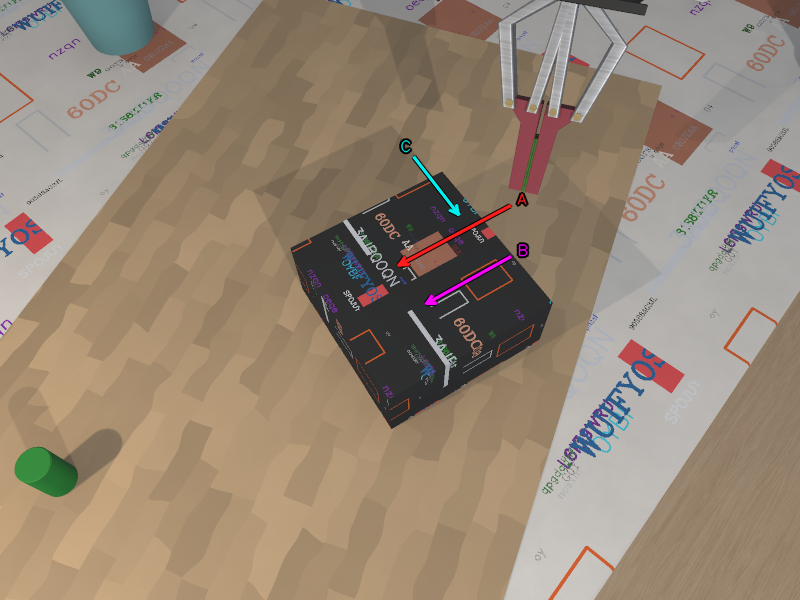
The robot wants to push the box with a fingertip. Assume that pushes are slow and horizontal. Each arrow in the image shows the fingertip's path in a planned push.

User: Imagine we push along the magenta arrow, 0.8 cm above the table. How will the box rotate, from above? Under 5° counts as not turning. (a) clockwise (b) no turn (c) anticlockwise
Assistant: b

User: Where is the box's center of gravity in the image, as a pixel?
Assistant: [417, 295]
